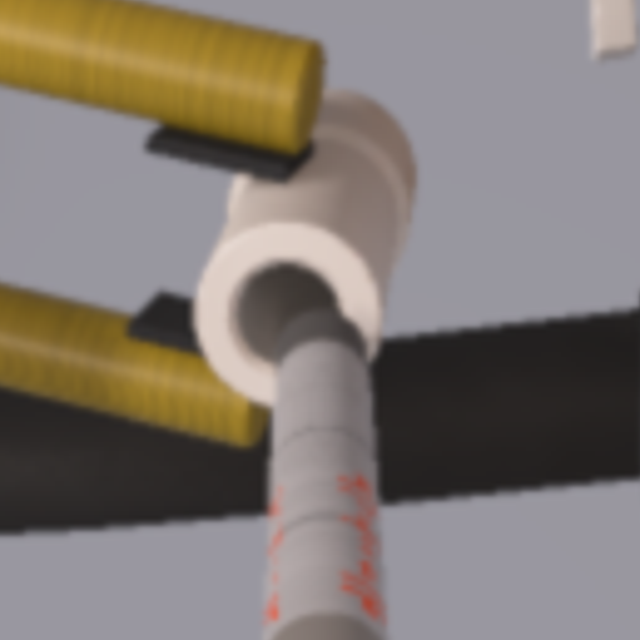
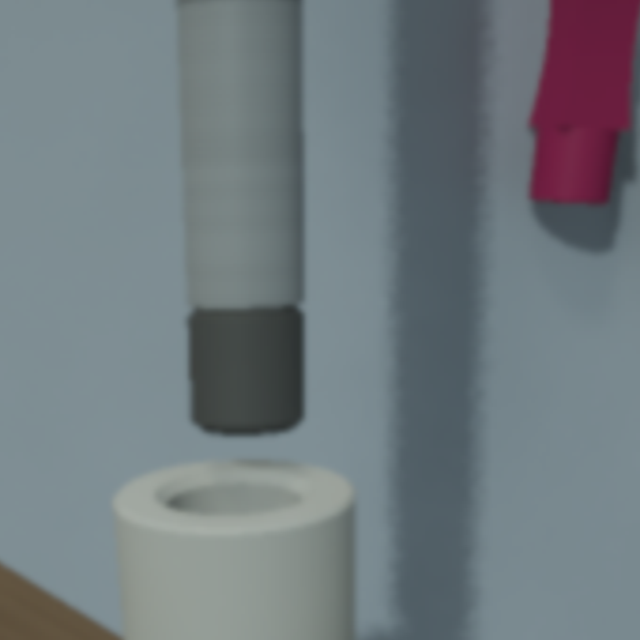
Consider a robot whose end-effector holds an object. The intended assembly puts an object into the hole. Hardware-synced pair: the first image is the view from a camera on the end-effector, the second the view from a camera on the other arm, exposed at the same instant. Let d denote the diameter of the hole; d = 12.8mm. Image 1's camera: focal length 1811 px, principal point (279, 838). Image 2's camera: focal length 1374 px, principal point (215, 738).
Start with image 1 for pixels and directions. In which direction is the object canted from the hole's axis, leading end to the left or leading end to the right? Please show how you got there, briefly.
Leading end at (322, 351)
50 mm back along its center line: (324, 537)
If it were straight, that would be at (279, 524)
The difference has a component of 46.7 px to the right
At about 10.39 px/mm, that's 46.7 / 10.39 = 4.5 mm
Its back end leans asin(4.5 / 50) = 5° that way, so its leading end points to the left
=> left
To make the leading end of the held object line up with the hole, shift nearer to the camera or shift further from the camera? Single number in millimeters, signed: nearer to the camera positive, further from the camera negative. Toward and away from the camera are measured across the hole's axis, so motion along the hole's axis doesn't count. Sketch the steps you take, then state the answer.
Image 1: leading end at (322, 351), hole at (288, 319)
Image 2: leading end at (248, 428), hole at (233, 491)
Let g be the gap along the axis, d the offset away from image 1's camera, and s the offset to the right in image 1
s ≈ 4.9 mm
In image 1 it looks 2.3 mm out along the axis: 0.32 g + 0.95 d - 0.03 s = 2.3
In image 2 it looks 5.8 mm out along the axis: 0.96 g - 0.03 d + 0.28 s = 5.8
Solving: g = 4.6 mm, d = 1.0 mm
=> 1.0
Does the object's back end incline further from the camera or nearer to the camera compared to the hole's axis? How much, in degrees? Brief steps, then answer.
If it were straight, the object would be seen about 19° from end-on
It's seen about 20° from end-on
Its back end leans 20 - 19 = 1° further from the camera, so its leading end points nearer to the camera
=> 1° further
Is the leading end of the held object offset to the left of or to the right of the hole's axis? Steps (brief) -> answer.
Leading end at (322, 351), hole at (288, 319)
Gap along the axis ≈ 4.6 mm
Pushed straight in, it lands at (325, 338)
Its miss has a component of 40.6 px to the right
Scale that way ≈ 8.3 px/mm
Offset = 40.6 / 8.3 = 4.9 mm
=> right
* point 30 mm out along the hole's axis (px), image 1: (261, 408)
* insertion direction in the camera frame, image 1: [0.10, -0.55, 0.83]
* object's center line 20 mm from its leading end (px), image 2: (243, 202)
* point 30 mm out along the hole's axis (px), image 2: (220, 142)
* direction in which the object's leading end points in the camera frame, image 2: [0.03, 0.93, 0.37]
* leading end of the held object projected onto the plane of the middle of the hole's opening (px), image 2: (249, 476)
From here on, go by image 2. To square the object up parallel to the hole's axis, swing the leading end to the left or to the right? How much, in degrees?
1° right
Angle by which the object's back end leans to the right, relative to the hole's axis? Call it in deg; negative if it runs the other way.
1
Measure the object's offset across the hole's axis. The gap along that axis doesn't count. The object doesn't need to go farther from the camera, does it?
No, it doesn't.
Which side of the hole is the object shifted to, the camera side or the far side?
The far side, 4.8 mm.
